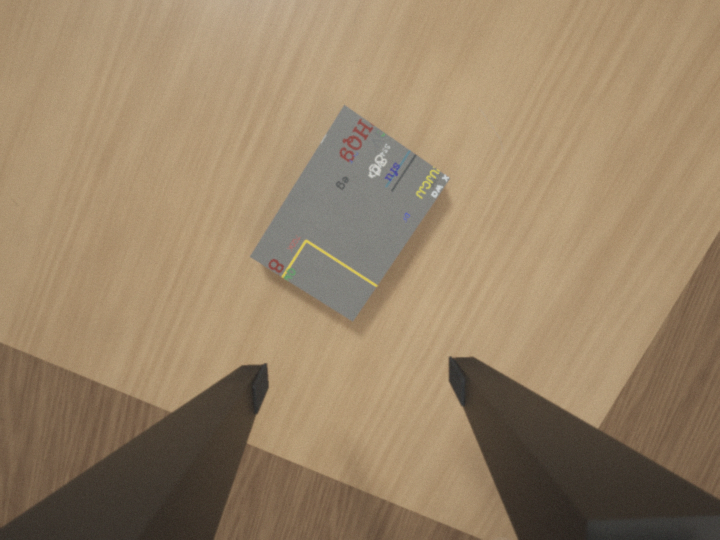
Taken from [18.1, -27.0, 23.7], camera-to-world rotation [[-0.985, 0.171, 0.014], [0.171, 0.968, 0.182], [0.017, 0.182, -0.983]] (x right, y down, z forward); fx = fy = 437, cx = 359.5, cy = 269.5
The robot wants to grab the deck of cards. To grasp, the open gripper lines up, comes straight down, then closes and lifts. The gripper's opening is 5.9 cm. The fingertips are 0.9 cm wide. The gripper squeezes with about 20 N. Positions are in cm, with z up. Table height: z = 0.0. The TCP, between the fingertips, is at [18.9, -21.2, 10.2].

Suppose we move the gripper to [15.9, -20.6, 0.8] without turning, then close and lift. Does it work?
No.

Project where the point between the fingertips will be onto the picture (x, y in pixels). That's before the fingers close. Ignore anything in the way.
[413, 300]

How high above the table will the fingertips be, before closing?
0.8 cm
